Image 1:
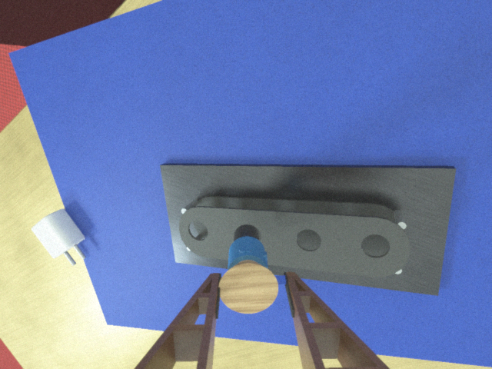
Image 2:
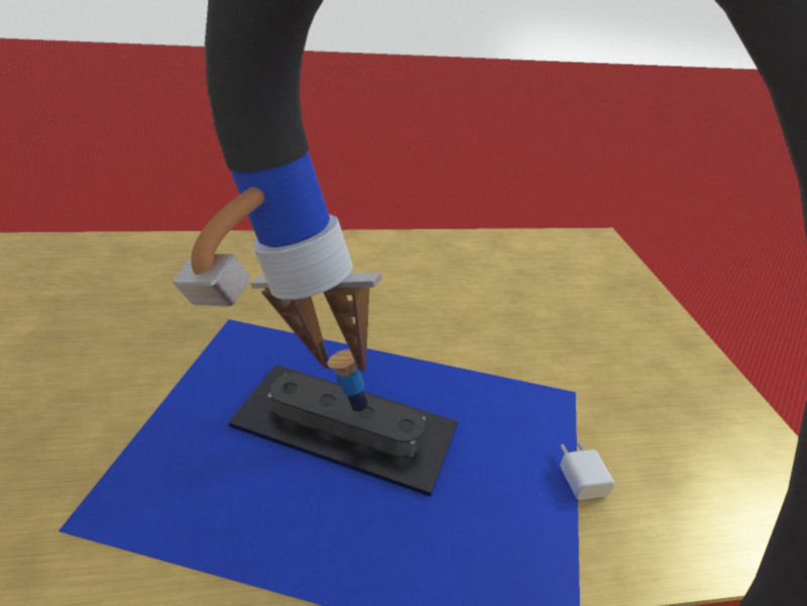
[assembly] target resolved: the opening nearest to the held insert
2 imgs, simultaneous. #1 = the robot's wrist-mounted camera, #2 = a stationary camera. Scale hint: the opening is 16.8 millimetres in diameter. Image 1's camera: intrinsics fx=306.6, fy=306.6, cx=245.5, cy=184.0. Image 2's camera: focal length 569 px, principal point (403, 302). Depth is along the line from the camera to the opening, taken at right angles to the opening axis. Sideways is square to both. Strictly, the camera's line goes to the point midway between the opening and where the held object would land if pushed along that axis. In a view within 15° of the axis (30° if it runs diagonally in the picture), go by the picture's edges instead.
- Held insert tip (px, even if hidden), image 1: (246, 235)
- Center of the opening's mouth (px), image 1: (249, 235)
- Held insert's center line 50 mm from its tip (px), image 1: (248, 281)
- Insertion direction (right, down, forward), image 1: [0.31, -0.31, 0.90]
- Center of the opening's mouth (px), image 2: (366, 412)
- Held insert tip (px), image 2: (360, 406)
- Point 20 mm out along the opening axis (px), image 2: (367, 398)
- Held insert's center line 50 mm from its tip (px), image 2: (344, 364)
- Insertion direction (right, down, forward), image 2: [-0.07, 0.80, 0.59]
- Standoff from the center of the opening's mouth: 16.5 mm
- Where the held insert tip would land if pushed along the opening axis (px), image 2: (359, 418)
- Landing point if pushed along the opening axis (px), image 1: (253, 224)

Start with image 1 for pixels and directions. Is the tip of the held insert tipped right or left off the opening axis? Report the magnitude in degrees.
Left, 16 degrees

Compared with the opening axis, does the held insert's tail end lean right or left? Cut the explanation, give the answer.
Right

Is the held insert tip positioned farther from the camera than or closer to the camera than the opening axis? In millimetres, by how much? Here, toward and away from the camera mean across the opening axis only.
Closer, 9.3 mm

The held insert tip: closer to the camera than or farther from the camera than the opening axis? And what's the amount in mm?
Closer, 9.3 mm

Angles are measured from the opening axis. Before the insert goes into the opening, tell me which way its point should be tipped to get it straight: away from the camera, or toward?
Toward
